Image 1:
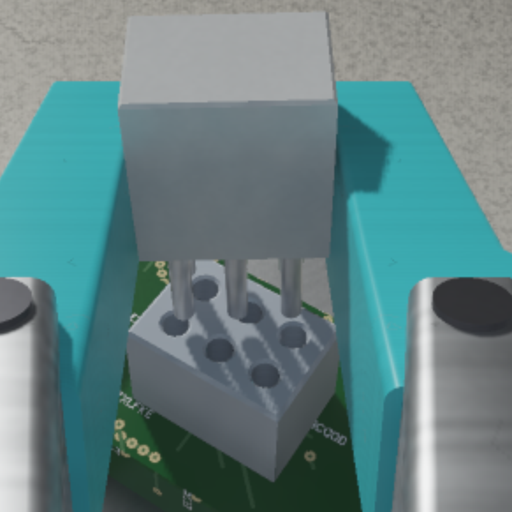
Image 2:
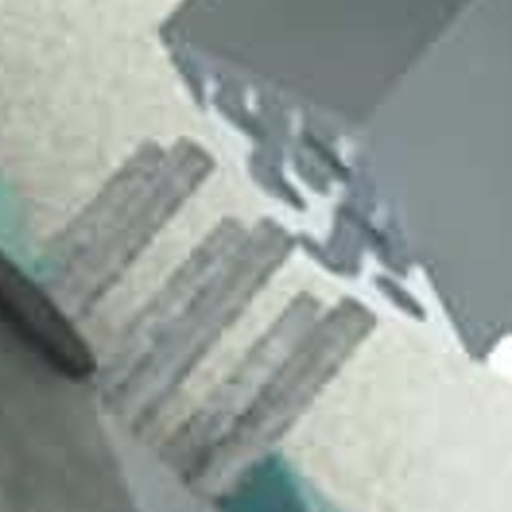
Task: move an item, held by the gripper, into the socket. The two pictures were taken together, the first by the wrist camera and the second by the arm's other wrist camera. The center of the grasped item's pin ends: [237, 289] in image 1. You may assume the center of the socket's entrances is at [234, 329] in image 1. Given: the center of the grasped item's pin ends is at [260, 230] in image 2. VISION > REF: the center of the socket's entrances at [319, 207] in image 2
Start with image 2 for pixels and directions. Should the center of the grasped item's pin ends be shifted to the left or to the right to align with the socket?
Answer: right
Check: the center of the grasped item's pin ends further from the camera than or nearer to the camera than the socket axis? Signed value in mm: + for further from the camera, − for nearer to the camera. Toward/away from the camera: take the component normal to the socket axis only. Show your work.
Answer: Image 2: leading end at [260, 230], socket at [319, 207]
Image 1: leading end at [237, 289], socket at [234, 329]
Let g be the gap along the axis, d the offset away from image 2's camera, and s the offset to the right in image 2
s ≈ -1.3 mm
In image 2 it looks 2.4 mm out along the axis: 0.96 g + 0.28 d = 2.4
In image 1 it looks 3.8 mm out along the axis: 0.57 g + 0.79 d - 0.24 s = 3.8
Solving: g = 1.5 mm, d = 3.3 mm
So: 3.3
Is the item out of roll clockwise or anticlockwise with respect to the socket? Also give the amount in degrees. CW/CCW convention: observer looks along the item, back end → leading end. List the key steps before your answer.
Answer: Across its leading end, its midline runs from [168, 141] to [349, 316]
Matched to the socket, that would run from [207, 155] to [308, 298]
So it's rolled about 33° anticlockwise
So: anticlockwise, 33°
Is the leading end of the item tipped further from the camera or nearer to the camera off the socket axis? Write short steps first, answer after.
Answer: If it were straight, the item would be seen about 75° from end-on
It's seen about 77° from end-on
Its back end leans 77 - 75 = 2° further from the camera, so its leading end points nearer to the camera
So: nearer
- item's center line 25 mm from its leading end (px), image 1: [229, 93]
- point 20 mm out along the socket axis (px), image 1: [235, 188]
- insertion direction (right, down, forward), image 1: [0.00, 0.68, 0.73]
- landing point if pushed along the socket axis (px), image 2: [283, 204]
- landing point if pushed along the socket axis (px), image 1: [237, 299]
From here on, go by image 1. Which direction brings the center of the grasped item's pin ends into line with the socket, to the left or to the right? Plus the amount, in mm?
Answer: left, 0.3 mm
